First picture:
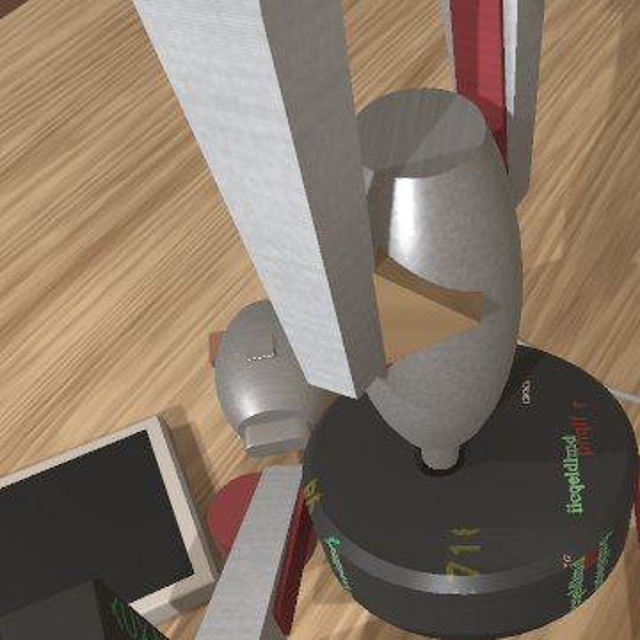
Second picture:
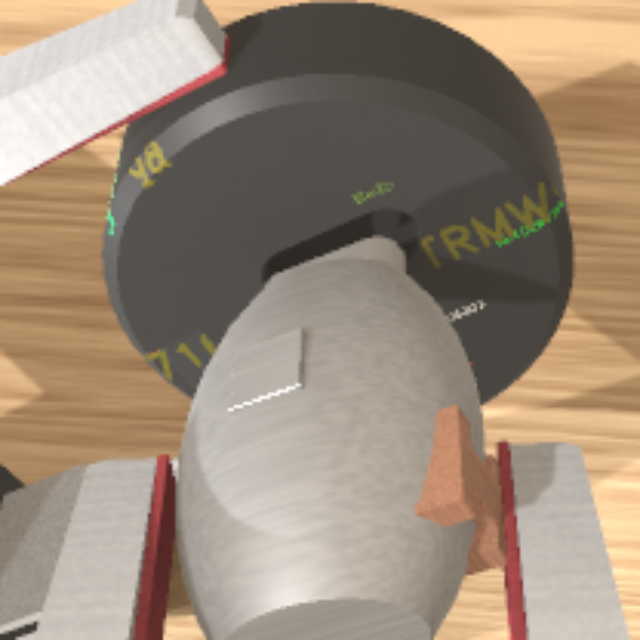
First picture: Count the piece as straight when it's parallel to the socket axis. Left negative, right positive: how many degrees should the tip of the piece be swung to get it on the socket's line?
2°
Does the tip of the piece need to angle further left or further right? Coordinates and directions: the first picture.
Further right
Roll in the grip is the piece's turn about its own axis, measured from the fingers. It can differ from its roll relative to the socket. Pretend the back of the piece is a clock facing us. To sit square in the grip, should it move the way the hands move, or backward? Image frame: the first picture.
It should move the way the hands move, 24°.
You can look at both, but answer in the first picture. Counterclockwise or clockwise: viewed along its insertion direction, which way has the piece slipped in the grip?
It has slipped counterclockwise in the grip.
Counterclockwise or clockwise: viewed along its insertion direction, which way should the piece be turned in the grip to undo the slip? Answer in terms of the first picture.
It should be turned clockwise in the grip.
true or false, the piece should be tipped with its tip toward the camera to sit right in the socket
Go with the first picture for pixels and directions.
true
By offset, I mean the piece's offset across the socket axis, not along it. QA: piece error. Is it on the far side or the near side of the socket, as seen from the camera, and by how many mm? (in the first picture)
Near side, 1.2 mm
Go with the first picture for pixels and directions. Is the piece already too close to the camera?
Yes
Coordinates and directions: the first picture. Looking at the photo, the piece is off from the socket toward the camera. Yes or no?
Yes
